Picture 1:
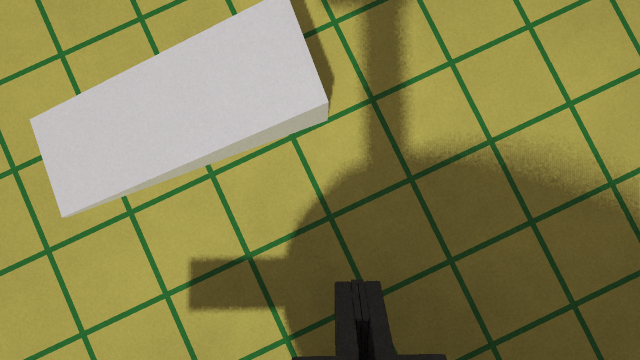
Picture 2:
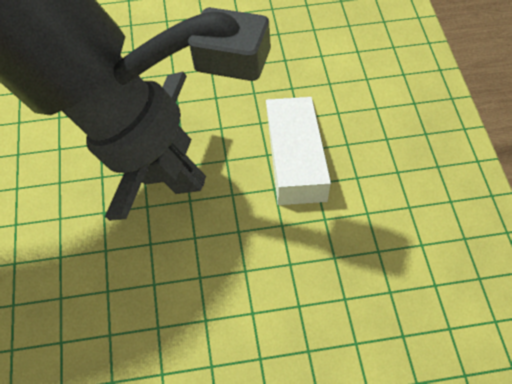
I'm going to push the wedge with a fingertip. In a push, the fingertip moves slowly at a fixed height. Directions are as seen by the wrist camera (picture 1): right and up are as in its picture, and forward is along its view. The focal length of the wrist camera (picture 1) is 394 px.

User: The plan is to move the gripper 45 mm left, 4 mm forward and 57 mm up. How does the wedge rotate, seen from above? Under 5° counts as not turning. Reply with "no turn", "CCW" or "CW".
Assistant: no turn
